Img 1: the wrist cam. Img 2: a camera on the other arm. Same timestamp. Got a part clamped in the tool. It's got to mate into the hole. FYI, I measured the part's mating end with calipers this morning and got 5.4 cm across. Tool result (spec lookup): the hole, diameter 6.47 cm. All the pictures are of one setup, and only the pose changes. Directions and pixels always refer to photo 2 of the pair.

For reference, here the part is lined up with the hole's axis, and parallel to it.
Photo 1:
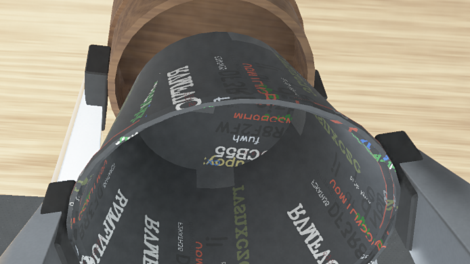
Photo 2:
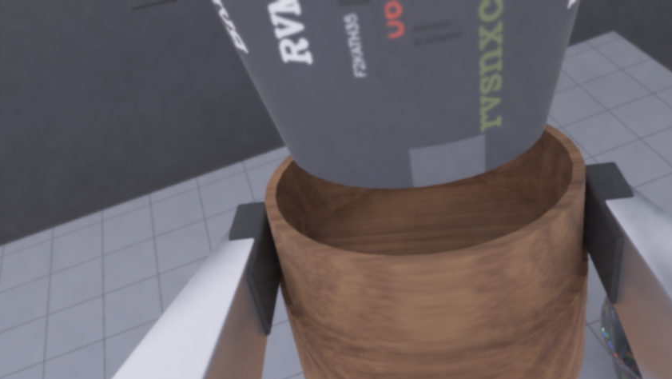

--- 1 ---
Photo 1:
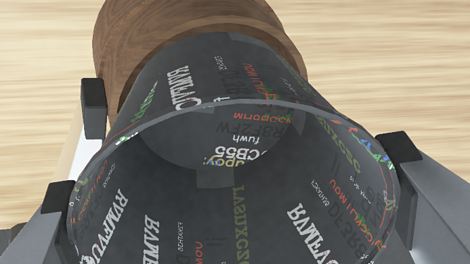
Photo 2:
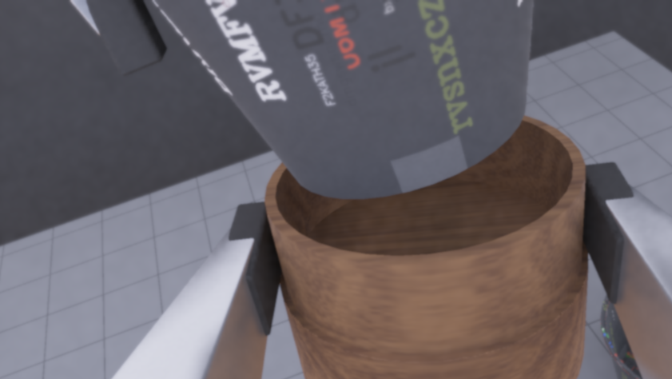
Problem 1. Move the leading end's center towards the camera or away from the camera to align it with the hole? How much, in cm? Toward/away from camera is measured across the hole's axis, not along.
0.65 cm towards

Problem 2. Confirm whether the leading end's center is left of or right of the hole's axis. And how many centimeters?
0.23 cm left

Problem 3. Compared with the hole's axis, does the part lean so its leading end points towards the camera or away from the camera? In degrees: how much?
2° away

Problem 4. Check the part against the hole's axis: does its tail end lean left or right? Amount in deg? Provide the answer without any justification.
10° left

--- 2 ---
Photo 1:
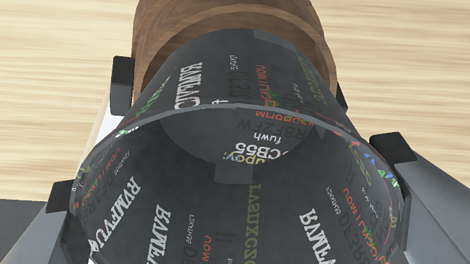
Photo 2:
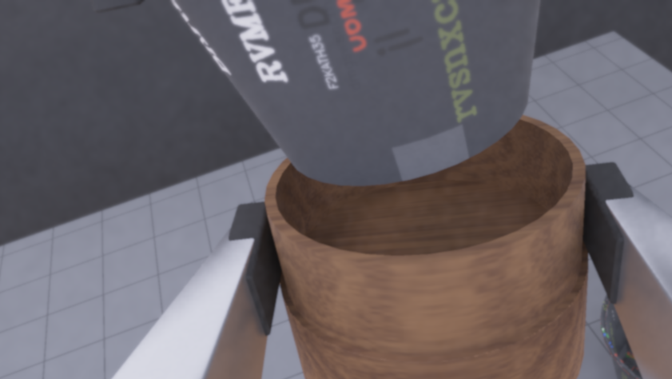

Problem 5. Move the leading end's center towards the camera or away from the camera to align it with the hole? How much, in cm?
0.57 cm towards

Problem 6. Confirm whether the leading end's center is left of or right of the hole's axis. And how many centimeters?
0.21 cm left

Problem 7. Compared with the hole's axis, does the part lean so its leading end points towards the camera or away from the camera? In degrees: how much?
3° away

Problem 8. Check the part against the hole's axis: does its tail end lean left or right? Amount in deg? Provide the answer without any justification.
7° left
